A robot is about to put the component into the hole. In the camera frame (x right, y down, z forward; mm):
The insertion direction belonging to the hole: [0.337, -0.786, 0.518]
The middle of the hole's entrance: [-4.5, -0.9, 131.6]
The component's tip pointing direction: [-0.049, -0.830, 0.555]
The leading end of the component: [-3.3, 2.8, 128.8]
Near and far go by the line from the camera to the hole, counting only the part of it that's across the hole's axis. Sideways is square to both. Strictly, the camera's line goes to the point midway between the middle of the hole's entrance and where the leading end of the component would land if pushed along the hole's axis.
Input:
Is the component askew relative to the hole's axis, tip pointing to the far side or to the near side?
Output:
far side

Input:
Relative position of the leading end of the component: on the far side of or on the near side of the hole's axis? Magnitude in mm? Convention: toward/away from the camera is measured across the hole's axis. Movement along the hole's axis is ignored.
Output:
near side, 1.0 mm

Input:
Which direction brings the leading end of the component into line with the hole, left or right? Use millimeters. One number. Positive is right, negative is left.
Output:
-2.5

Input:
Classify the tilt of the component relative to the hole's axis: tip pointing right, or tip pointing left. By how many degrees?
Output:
left, 21.7°
